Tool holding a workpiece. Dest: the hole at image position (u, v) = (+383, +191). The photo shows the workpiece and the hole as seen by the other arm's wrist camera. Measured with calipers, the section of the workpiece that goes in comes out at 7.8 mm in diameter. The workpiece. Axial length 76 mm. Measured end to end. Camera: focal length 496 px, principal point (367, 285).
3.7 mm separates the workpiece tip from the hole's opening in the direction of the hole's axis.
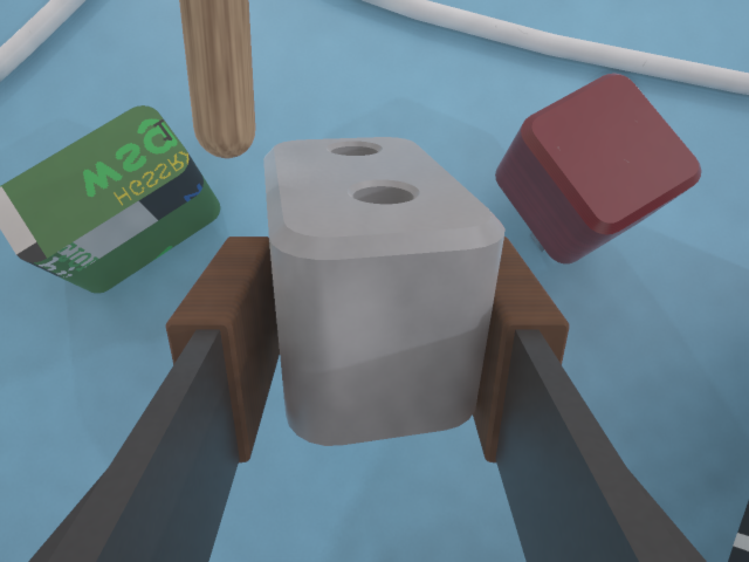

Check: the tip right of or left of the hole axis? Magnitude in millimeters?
Left, 20 mm
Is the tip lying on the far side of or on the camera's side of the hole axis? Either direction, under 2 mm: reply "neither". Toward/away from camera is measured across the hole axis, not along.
Far side
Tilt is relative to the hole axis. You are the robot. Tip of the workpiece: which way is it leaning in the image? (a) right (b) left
b
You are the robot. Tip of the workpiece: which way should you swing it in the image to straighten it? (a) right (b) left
a
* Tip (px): (227, 157)
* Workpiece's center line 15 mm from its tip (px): (217, 30)
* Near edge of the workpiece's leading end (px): (225, 160)
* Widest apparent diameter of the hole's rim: 61 px
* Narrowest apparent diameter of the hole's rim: 21 px
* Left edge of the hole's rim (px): (352, 192)
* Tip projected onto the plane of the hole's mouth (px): (230, 183)
